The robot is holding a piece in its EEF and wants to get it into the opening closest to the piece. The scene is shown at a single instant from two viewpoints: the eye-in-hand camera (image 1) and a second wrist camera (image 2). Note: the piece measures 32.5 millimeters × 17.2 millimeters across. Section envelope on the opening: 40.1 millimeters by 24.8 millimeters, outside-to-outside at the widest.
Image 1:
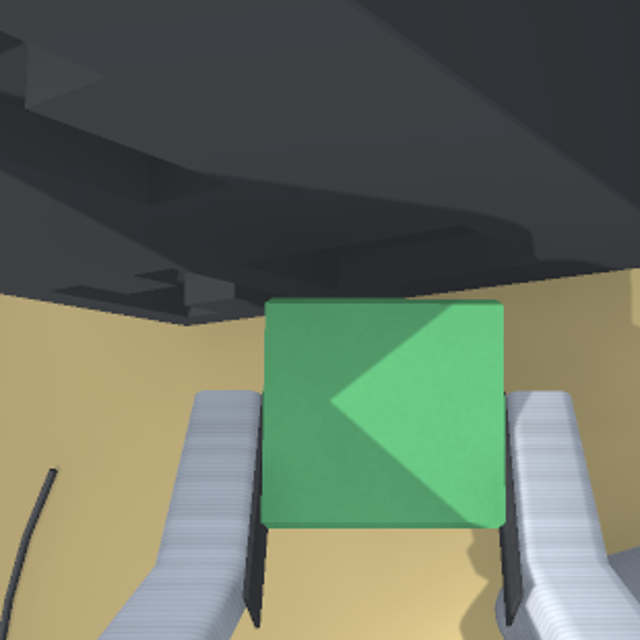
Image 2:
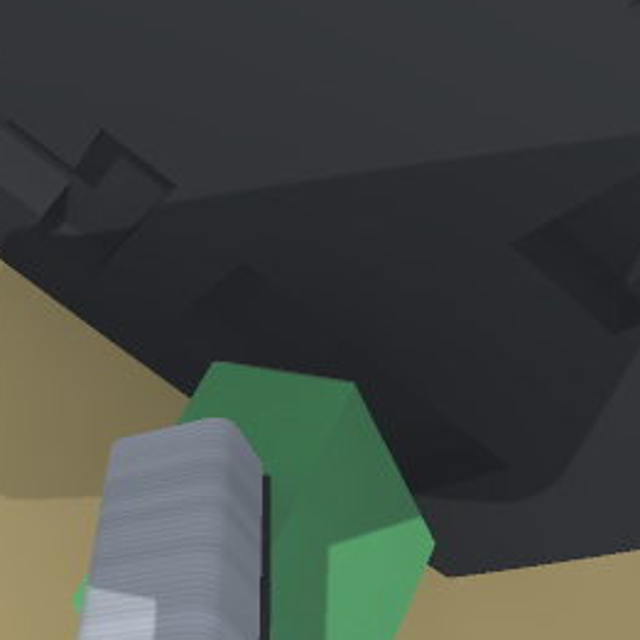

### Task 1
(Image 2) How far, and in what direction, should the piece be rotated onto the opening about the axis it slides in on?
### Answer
35 degrees counterclockwise
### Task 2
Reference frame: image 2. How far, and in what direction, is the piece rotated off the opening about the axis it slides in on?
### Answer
35 degrees clockwise
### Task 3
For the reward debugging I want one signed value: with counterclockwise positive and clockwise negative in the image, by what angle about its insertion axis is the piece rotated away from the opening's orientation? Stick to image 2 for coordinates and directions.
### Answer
-35°
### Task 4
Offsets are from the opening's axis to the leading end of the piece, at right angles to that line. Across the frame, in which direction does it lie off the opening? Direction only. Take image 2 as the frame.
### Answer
right
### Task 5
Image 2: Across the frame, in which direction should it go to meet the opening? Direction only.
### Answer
left
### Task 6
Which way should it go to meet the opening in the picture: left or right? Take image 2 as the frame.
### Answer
Left
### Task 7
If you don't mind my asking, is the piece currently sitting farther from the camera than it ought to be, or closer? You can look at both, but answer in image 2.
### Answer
closer
